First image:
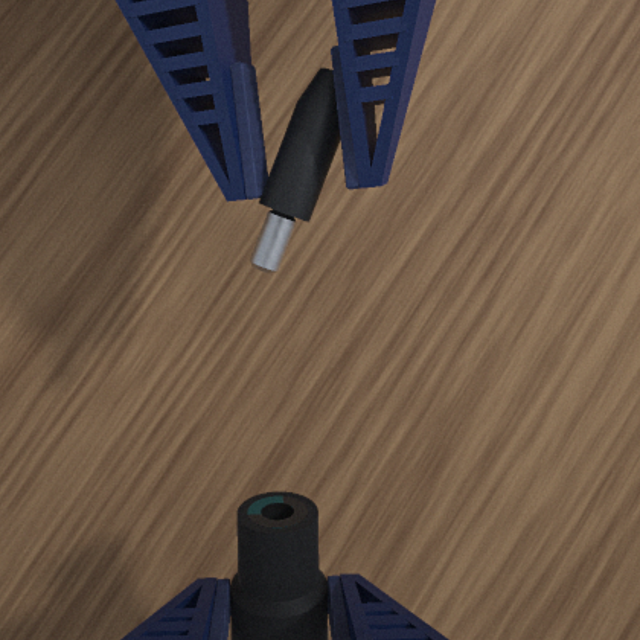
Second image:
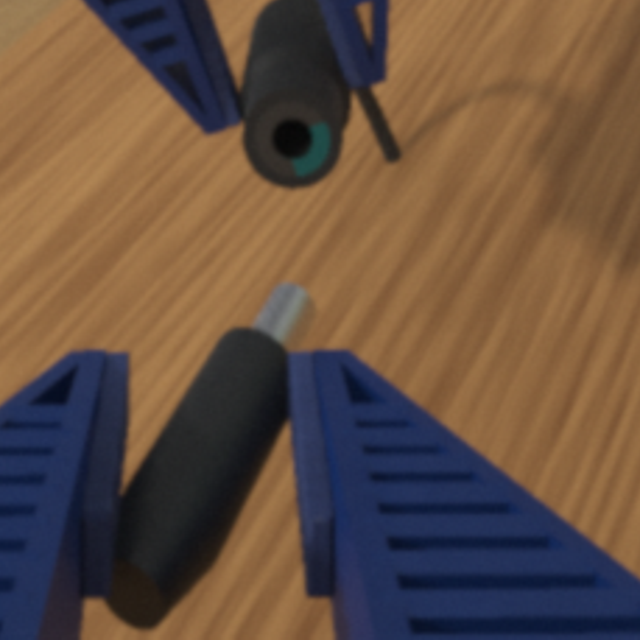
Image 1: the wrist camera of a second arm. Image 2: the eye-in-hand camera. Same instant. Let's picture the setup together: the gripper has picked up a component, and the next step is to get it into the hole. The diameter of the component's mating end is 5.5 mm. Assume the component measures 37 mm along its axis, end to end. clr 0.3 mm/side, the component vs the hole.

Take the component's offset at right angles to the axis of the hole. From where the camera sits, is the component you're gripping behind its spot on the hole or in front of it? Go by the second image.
In front

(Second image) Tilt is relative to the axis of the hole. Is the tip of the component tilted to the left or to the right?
The tip is tilted to the right.

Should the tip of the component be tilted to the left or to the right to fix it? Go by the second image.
The tip should be tilted to the left.

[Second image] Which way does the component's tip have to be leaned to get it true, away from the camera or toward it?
Away

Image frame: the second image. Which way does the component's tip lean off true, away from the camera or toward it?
Toward

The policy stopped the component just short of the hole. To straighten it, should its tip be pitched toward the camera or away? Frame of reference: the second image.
Its tip should be pitched away from the camera.

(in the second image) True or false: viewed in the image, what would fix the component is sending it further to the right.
False

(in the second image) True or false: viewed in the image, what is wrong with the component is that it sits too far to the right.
True

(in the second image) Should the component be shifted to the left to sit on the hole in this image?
Yes
